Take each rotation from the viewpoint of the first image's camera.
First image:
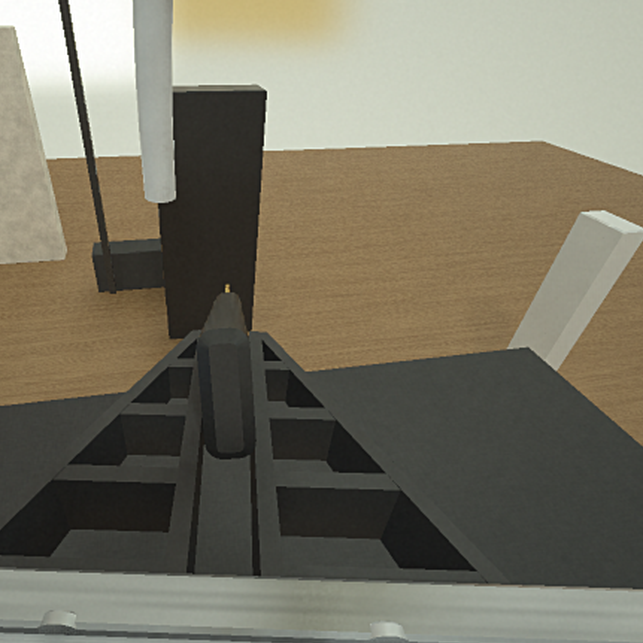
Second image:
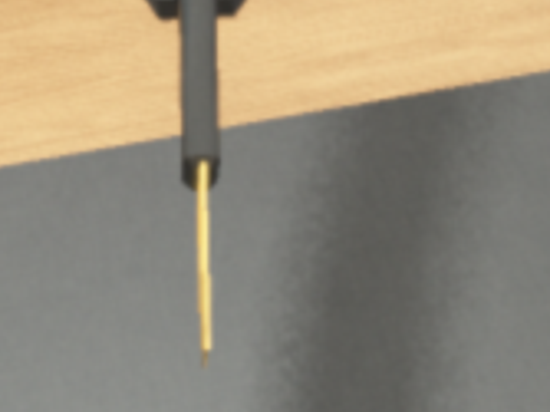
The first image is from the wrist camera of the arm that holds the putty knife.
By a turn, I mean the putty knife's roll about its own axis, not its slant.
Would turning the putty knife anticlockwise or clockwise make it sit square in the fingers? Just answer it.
Clockwise
